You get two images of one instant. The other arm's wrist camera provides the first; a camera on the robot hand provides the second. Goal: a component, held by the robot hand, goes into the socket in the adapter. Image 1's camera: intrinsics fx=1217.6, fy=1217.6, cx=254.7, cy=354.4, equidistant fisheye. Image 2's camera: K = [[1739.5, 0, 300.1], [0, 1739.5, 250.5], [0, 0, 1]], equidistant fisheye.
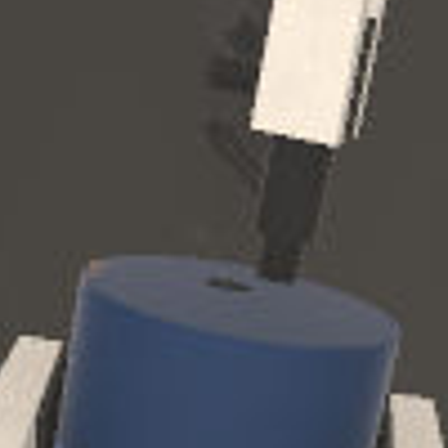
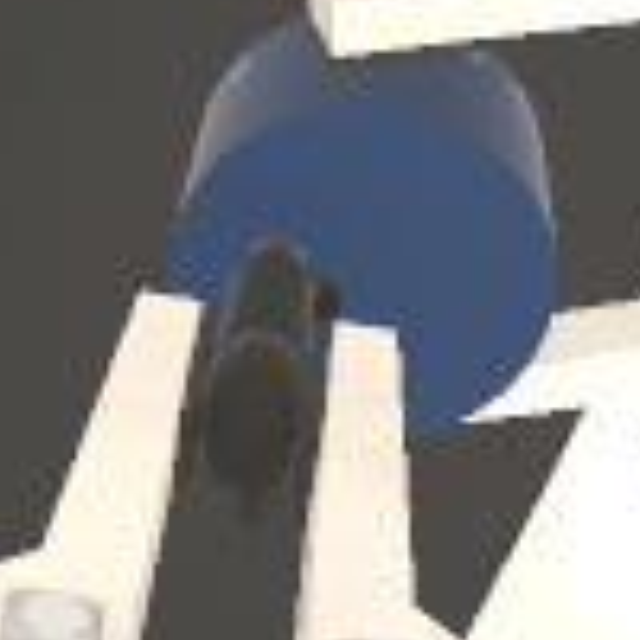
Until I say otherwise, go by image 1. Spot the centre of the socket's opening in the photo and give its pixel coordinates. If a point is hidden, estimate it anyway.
(228, 285)
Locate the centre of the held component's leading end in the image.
(276, 278)
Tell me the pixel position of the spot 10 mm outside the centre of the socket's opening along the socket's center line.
(242, 210)
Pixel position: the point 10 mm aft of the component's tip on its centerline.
(290, 204)
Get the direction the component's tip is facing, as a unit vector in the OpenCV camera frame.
[-0.19, 0.95, 0.26]
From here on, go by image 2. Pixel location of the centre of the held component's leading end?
(277, 256)
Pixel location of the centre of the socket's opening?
(310, 300)
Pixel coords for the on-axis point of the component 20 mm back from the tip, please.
(261, 363)
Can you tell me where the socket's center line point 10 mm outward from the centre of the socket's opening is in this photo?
(304, 351)
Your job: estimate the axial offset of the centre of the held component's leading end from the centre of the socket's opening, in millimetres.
1.4 mm
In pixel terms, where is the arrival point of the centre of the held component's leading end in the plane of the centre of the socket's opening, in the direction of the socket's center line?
(278, 249)
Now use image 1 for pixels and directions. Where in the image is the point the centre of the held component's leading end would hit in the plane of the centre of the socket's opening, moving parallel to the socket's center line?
(274, 288)
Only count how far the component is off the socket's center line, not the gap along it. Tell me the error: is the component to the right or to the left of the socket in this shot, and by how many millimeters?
To the right, 6.0 millimeters
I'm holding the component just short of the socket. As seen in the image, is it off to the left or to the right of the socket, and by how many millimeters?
To the right, 6.0 mm
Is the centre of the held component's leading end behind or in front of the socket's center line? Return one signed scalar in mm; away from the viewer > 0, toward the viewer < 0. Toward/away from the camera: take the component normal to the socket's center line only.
3.2
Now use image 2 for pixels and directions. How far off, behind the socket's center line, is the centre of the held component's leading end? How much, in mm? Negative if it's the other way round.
-5.5
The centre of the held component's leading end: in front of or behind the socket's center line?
in front
